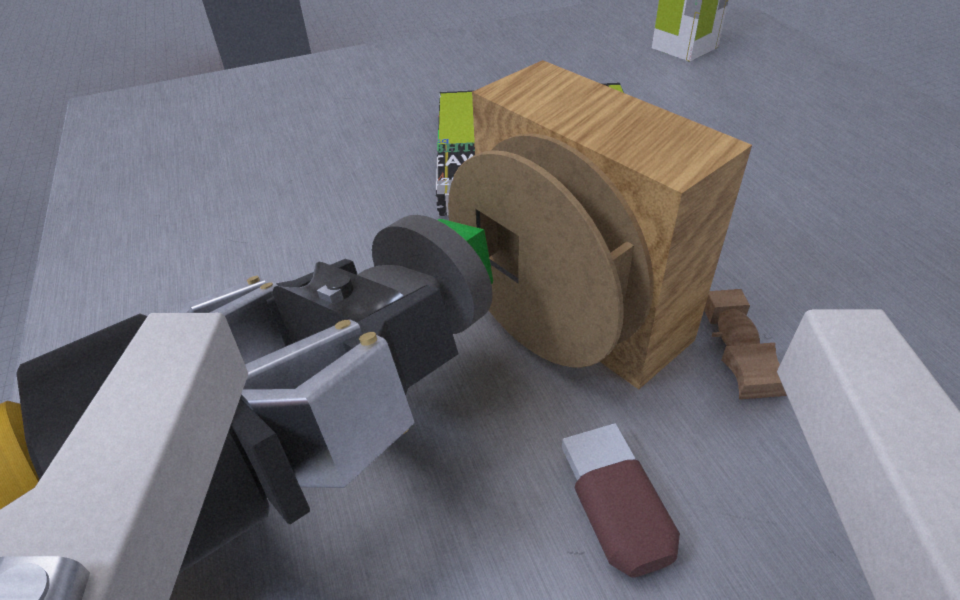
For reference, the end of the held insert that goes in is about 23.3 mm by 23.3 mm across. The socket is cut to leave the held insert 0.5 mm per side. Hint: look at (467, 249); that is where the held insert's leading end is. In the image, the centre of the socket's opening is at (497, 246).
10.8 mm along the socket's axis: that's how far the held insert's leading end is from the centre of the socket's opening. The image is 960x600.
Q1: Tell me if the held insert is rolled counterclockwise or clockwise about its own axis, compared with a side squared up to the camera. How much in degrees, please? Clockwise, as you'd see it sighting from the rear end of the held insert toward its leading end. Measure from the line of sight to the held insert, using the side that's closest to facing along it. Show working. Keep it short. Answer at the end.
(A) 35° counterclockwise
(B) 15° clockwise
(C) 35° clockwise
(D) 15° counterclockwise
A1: Across its leading end, its midline runs from (462, 224) to (472, 273)
Square to the camera, that would run from (451, 225) to (483, 273)
So it's rolled about 35° clockwise
Answer: C

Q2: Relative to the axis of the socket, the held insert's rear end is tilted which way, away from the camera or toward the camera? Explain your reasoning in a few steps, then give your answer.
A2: If it were straight, the held insert would be seen about 61° from end-on
It's seen about 54° from end-on
Its rear end leans 61 - 54 = 7° toward the camera, so its leading end points away from the camera
Answer: Toward

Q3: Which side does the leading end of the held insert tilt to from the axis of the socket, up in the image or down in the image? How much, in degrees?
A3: Up, 3°

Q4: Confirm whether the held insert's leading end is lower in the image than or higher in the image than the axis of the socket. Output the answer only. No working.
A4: Higher

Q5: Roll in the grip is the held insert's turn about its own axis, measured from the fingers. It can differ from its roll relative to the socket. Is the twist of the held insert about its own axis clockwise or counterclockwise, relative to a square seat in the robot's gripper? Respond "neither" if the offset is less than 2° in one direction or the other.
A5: Clockwise

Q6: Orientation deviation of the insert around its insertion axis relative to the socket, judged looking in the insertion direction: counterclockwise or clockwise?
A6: counterclockwise

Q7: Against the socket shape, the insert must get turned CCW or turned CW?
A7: CW

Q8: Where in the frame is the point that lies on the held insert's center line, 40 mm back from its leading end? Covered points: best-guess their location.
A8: (392, 300)

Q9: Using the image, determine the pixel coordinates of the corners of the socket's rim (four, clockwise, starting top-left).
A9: (475, 208), (518, 235), (518, 284), (477, 255)

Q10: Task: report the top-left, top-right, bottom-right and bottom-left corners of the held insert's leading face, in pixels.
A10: (442, 219), (484, 229), (493, 280), (453, 267)

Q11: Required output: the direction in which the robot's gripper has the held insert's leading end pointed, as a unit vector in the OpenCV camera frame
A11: [0.66, -0.49, 0.57]

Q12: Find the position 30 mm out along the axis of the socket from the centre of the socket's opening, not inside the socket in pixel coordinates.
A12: (438, 282)

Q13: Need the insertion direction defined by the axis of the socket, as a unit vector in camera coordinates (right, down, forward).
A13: [0.74, -0.49, 0.46]

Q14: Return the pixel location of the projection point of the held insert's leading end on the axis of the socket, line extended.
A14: (476, 258)

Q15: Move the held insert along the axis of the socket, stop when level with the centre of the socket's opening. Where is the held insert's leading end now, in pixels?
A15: (488, 237)

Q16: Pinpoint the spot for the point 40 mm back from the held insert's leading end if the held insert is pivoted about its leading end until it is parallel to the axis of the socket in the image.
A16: (384, 299)

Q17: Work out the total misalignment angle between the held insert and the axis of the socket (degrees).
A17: 8°
